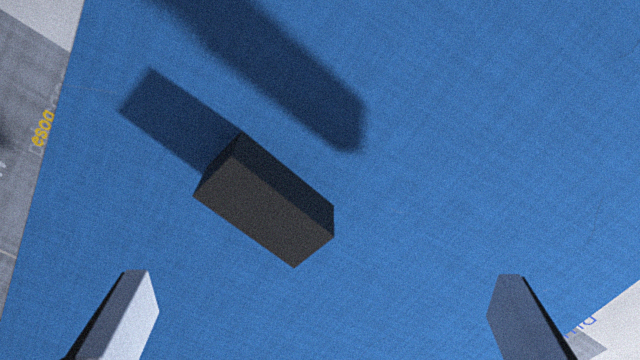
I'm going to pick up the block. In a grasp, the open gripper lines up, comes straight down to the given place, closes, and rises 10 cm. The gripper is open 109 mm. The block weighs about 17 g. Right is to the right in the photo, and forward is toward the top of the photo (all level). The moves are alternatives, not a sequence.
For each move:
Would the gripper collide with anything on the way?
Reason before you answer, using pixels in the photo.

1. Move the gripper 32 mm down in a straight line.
Path of the gripper's tip: (322, 293) to (322, 232)
Height above the table: 38 mm to 6 mm
Nothing is in the way.
Answer: No.

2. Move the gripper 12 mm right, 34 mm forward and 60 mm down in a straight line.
Path of the gripper's tip: (322, 293) to (352, 122)
Height above the table: 38 mm to -23 mm
After 45 mm, a finger hits the table at (498, 199).
Answer: Yes.

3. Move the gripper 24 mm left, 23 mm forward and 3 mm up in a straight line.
Path of the gripper's tip: (322, 293) to (240, 245)
Height above the table: 38 mm to 41 mm
Nothing is in the way.
Answer: No.
